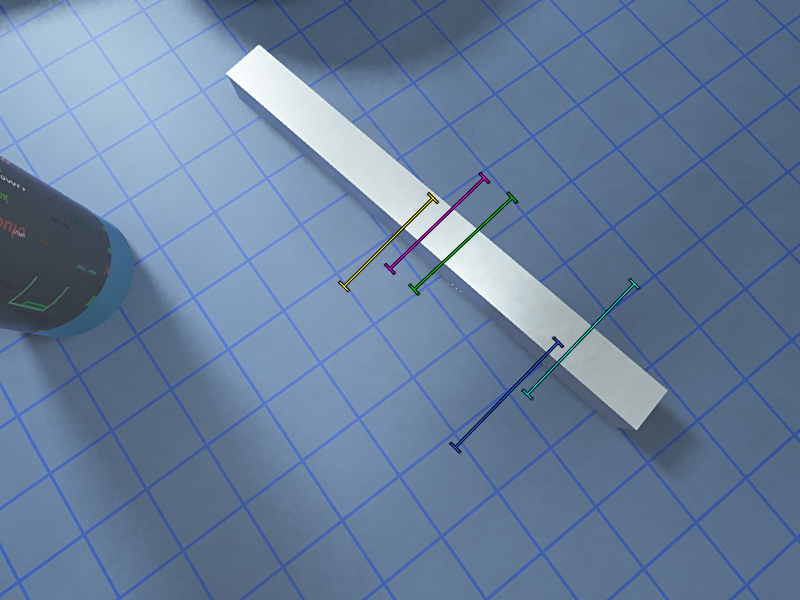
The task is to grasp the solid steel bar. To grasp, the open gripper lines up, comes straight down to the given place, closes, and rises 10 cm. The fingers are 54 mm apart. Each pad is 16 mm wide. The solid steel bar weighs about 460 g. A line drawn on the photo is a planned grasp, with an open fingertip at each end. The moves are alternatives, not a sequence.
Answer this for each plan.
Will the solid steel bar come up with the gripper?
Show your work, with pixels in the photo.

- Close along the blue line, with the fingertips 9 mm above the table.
Open fingertips: (455, 447) and (558, 342)
Way in: a finger hits the solid steel bar at (580, 355).
Answer: No

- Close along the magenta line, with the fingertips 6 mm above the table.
Open fingertips: (389, 268) and (484, 178)
Way in: clear.
The fingers overlap it by 10 mm from their tips.
Width at the pads: 18 mm
Once gripped, the pads press on it head-on.
Weight: about 460 g
Center of mass: (429, 228), 0 mm horizontally from the middle of where it's gripped
The pads can hold that.
Answer: Yes

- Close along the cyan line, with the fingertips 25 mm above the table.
Open fingertips: (527, 394) and (634, 283)
Way in: clear.
Between the pads: nothing. They close 9 mm short of it.
Answer: No
